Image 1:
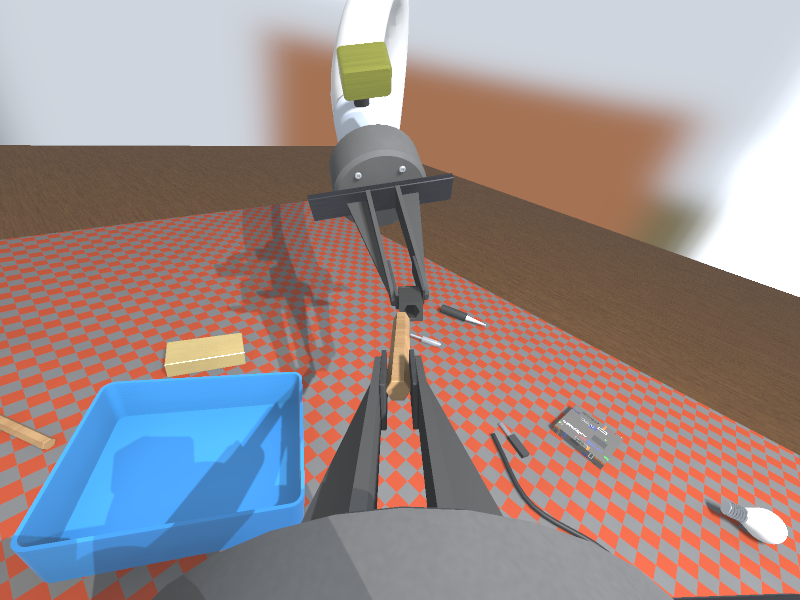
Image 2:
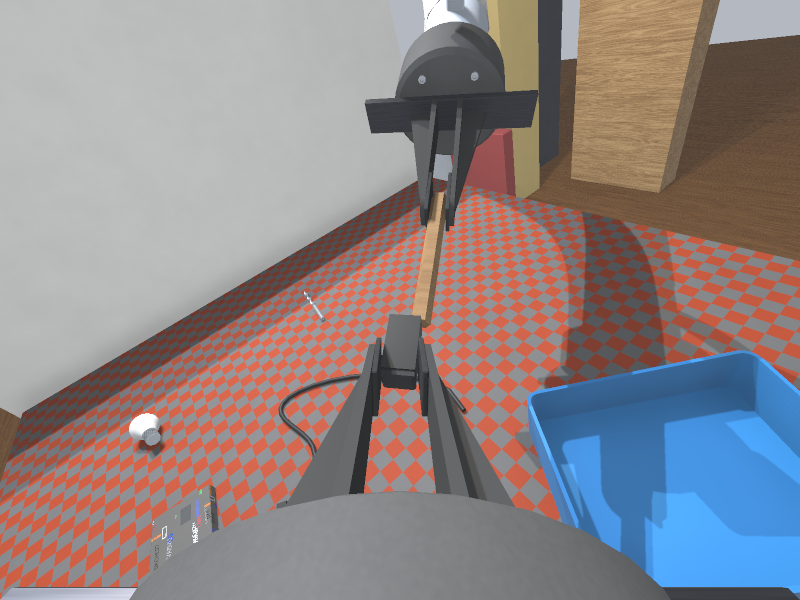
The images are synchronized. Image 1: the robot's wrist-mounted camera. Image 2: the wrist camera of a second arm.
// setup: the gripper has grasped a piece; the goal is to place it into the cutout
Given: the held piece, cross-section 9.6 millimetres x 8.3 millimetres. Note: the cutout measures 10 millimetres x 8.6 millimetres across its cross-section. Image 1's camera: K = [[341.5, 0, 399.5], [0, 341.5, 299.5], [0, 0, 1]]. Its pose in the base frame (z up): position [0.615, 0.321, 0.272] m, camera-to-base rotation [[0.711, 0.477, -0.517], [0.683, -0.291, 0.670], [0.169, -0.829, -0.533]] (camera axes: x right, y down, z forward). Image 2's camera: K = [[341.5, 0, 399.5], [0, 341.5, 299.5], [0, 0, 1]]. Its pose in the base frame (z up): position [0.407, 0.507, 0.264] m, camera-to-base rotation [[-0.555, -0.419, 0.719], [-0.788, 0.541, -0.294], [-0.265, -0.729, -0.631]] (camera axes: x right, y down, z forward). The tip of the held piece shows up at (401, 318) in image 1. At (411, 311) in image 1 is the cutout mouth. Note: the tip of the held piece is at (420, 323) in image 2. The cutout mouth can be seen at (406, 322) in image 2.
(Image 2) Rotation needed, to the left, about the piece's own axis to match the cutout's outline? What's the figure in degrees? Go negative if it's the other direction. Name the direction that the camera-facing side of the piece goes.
-1
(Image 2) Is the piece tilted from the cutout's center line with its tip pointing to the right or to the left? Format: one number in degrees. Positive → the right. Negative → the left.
-2
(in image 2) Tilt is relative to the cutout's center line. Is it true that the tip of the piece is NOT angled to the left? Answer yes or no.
no
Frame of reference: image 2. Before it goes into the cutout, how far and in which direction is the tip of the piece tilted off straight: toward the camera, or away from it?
6° away from the camera
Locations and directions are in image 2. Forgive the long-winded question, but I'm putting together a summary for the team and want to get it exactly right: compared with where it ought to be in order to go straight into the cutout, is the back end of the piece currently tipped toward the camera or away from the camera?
Toward
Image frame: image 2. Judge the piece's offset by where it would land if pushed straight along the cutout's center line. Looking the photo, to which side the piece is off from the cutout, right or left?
Right
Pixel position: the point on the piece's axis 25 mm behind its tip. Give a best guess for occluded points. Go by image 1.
(400, 333)
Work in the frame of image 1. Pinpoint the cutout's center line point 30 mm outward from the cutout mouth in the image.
(415, 335)
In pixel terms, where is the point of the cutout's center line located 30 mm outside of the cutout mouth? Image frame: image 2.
(413, 273)
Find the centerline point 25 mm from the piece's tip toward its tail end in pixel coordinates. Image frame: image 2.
(427, 279)
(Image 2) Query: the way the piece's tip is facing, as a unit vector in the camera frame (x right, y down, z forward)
[-0.17, 0.86, -0.48]
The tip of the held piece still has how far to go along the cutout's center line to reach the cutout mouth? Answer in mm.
1.7 mm
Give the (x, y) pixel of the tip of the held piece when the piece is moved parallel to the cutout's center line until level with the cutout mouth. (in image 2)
(420, 327)
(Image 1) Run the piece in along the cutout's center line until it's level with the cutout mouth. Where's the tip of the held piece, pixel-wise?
(401, 317)
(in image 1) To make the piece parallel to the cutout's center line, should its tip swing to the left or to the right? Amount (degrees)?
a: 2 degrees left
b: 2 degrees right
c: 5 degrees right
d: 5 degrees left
a
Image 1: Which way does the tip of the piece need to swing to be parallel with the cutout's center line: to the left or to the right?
left
